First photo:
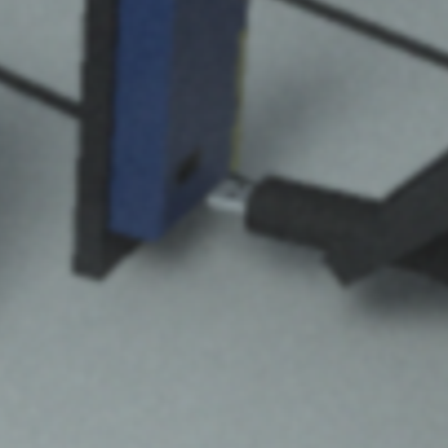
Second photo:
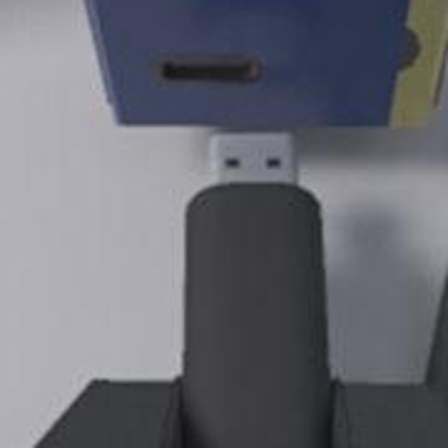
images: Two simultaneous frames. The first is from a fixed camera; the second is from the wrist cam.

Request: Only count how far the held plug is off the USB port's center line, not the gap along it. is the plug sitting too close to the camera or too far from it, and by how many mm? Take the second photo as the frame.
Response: too far from the camera, 5.6 mm
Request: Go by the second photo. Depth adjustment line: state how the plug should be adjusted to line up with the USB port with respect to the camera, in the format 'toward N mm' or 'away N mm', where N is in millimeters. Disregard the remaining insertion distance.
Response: toward 5.6 mm
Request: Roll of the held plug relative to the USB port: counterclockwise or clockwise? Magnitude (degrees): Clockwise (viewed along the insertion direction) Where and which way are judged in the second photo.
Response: 1° clockwise
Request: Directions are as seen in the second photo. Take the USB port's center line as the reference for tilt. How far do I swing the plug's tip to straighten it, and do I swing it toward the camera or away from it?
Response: 2°, toward the camera
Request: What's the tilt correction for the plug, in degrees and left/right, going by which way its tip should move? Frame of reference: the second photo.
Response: 2° right
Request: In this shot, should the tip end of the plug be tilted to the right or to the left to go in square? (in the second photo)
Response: It should be tilted to the right.
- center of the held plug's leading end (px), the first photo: [217, 193]
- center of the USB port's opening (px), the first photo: [188, 166]
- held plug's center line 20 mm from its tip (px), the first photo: [332, 220]
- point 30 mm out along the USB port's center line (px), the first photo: [360, 213]
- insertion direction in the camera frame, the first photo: [-0.87, -0.21, 0.44]
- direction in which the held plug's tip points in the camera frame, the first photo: [-0.89, -0.17, 0.43]
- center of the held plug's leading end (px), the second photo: [252, 139]
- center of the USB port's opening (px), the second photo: [206, 70]
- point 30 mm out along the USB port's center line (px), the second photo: [194, 389]
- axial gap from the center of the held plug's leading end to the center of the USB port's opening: 3.6 mm
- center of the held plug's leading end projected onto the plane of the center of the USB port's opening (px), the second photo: [252, 107]
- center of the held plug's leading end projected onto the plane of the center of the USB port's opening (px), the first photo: [197, 188]
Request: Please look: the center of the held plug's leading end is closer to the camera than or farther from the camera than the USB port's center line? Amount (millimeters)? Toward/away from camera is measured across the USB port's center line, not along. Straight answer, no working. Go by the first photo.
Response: 6.4 mm farther
